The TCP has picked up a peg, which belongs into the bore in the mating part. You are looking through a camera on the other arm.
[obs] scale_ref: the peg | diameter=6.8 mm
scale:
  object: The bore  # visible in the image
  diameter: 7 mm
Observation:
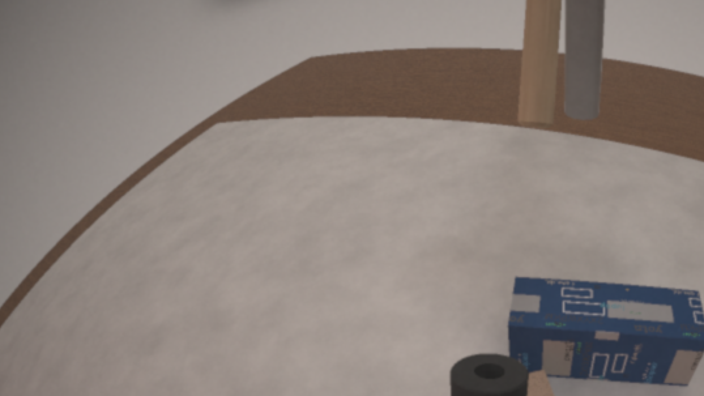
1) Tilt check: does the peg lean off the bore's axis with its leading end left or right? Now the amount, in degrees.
2 deg left

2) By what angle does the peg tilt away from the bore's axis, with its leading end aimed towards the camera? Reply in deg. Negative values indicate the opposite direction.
1

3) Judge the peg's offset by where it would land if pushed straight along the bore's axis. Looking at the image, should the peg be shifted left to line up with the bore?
Yes

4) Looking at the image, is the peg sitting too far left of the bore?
No

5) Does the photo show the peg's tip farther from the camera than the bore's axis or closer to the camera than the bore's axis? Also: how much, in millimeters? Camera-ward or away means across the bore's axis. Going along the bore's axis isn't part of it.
2.0 mm farther

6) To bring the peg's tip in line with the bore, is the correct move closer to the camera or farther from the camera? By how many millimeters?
2.0 mm closer
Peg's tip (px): [535, 127]
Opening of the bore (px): [489, 371]
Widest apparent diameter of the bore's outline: 31 px
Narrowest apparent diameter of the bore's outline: 16 px
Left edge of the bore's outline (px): [474, 370]
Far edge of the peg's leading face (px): [534, 127]
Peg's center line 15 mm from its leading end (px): [540, 52]
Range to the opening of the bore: 10.1 cm

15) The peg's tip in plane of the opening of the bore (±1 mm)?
No
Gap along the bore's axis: 52.5 mm
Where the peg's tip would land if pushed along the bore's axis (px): [520, 368]
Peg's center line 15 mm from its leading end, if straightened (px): [538, 52]
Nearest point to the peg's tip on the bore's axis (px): [497, 125]
